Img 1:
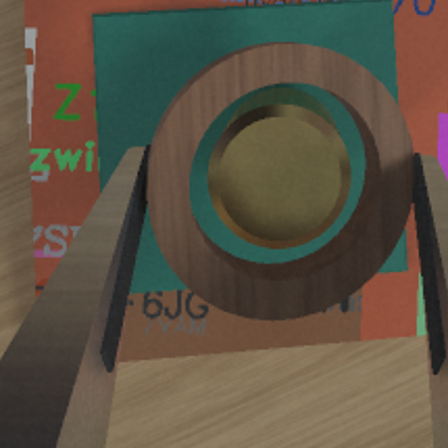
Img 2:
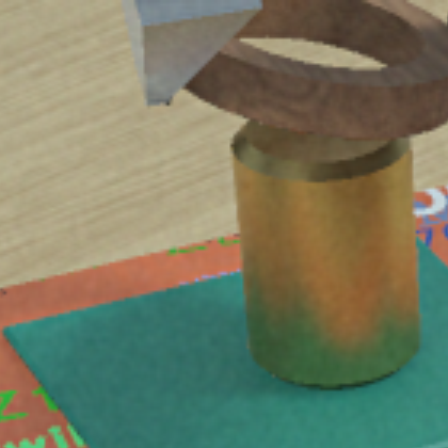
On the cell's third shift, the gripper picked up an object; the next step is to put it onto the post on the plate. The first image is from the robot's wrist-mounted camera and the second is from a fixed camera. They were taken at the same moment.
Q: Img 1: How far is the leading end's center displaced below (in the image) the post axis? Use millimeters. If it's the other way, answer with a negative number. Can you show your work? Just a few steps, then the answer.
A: Leading end at (278, 170), post at (279, 178)
Gap along the axis ≈ 6.4 mm
Pushed straight on, it lands at (279, 162)
Its miss has a component of 16.1 px up in the image
Scale that way ≈ 5.76 px/mm
Offset = 16.1 / 5.76 = 2.8 mm
Answer: -2.8
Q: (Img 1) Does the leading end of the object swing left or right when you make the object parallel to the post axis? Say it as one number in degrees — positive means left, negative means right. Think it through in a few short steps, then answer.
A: Leading end at (278, 170)
10 mm back along its center line: (291, 184)
If it were straight, that would be at (277, 184)
The difference has a component of 14.2 px right
At about 6.57 px/mm, that's 14.2 / 6.57 = 2.2 mm
Its back end leans asin(2.2 / 10) = 13° that way, so its leading end points left
Answer: -13
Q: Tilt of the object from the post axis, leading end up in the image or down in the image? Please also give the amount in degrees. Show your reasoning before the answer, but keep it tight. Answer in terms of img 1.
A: Leading end at (278, 170)
10 mm back along its center line: (291, 184)
If it were straight, that would be at (277, 184)
The difference has a component of 0.5 px down in the image
At about 6.64 px/mm, that's 0.5 / 6.64 = 0.1 mm
Its back end leans asin(0.1 / 10) = 1° that way, so its leading end points up in the image
Answer: Up, 1 degree
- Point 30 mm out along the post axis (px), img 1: (276, 229)
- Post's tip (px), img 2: (320, 128)
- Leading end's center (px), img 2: (310, 79)
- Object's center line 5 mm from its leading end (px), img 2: (315, 45)
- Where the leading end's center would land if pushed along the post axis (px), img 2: (313, 120)
